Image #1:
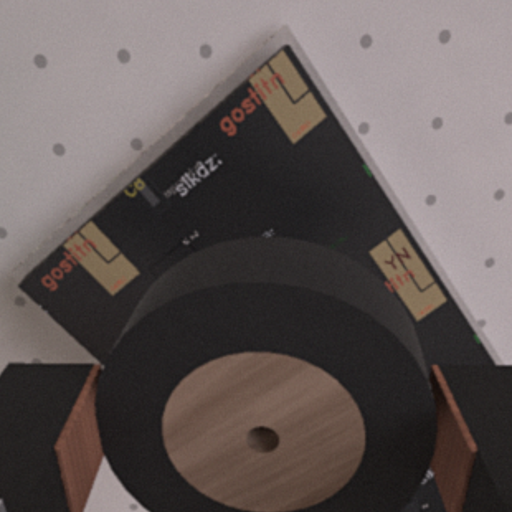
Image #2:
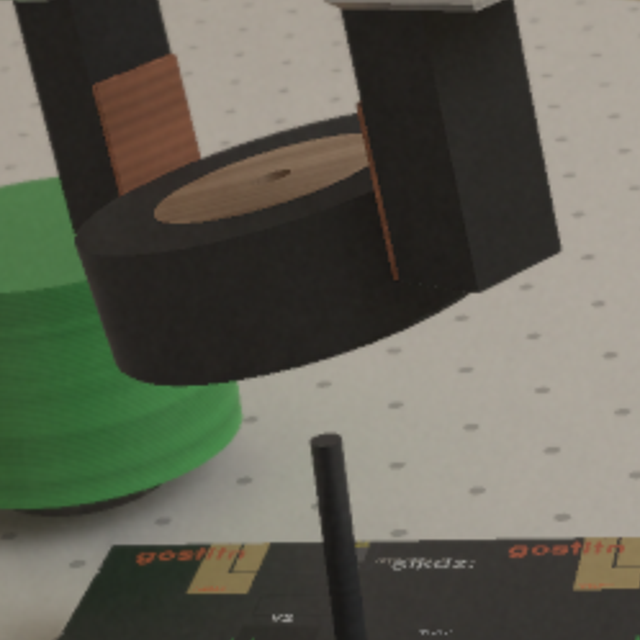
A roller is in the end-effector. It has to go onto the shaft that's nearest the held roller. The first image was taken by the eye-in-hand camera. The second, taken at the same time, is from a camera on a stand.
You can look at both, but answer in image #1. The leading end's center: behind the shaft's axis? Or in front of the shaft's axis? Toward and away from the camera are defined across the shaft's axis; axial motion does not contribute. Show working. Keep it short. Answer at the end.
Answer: Image #1: leading end at (270, 378), shaft at (256, 331)
Image #2: leading end at (311, 305), shaft at (325, 439)
Let g be the gap along the axis, d the offset away from image #1's camera, and s the offset to the right in image #1
s ≈ 0.9 mm
In image #1 it looks 7.9 mm out along the axis: 0.41 g + 0.91 d - 0.01 s = 7.9
In image #2 it looks 15.9 mm out along the axis: 0.92 g - 0.3 d - 0.26 s = 15.9
Solving: g = 17.8 mm, d = 0.7 mm
Final answer: behind

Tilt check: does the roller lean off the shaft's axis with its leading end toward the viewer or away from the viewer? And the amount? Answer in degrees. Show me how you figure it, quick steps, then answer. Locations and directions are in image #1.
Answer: Leading end at (270, 378)
10 mm back along its center line: (266, 414)
If it were straight, that would be at (277, 409)
The difference has a component of 2.5 px away from the viewer
At about 5.67 px/mm, that's 2.5 / 5.67 = 0.4 mm
Its tail end leans asin(0.4 / 10) = 2° that way, so its leading end points toward the viewer
Final answer: 2 deg toward

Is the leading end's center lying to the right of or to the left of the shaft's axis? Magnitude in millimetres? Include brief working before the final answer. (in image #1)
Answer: Leading end at (270, 378), shaft at (256, 331)
Gap along the axis ≈ 17.8 mm
Pushed straight on, it lands at (261, 333)
Its miss has a component of 4.6 px to the right
Scale that way ≈ 5.31 px/mm
Offset = 4.6 / 5.31 = 0.9 mm
Final answer: 0.9 mm right

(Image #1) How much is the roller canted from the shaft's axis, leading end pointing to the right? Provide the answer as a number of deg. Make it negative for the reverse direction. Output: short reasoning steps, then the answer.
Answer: Leading end at (270, 378)
10 mm back along its center line: (266, 414)
If it were straight, that would be at (277, 409)
The difference has a component of 12.5 px to the left
At about 6.7 px/mm, that's 12.5 / 6.7 = 1.9 mm
Its tail end leans asin(1.9 / 10) = 11° that way, so its leading end points to the right
Final answer: +11
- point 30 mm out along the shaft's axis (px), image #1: (273, 415)
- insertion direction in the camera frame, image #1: [-0.09, -0.50, 0.86]
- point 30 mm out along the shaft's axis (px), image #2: (296, 205)
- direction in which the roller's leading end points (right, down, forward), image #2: [0.30, 0.90, 0.31]
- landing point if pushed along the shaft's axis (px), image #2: (328, 443)
